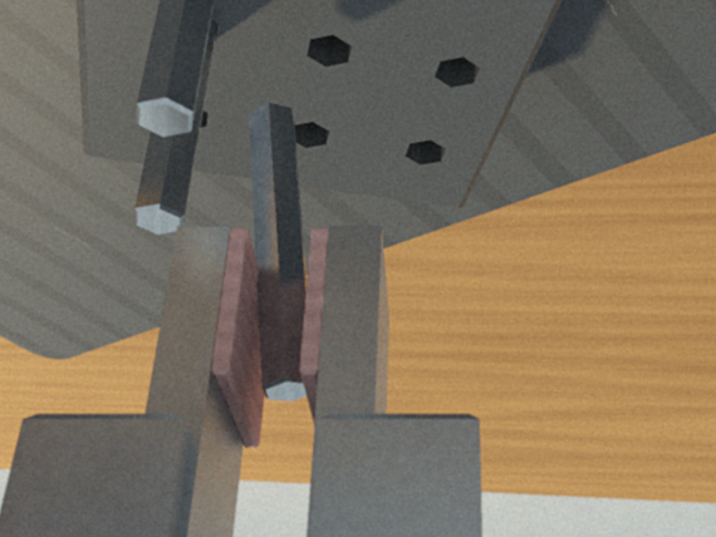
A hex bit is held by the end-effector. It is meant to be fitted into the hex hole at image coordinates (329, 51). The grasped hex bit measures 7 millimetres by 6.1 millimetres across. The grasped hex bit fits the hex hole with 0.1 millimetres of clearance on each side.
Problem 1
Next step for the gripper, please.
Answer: Swing the hex bit's tail end 8° left, pivoting on its tip. Roll it 14° clockwise, as seen from its tail end. Shift the hex bit 7.4 mm right and 1.5 mm to the near side. Then slide it straight in.

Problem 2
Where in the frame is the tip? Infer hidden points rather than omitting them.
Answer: [271, 115]

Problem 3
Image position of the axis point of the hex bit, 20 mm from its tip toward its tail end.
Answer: [279, 234]

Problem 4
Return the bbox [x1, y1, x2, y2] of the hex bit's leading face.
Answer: [252, 103, 291, 127]

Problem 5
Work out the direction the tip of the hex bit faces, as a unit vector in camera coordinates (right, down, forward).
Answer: [-0.14, -0.82, 0.55]

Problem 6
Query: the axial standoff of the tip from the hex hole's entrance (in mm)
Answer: 12.4

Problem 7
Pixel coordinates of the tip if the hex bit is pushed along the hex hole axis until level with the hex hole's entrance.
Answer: [279, 52]
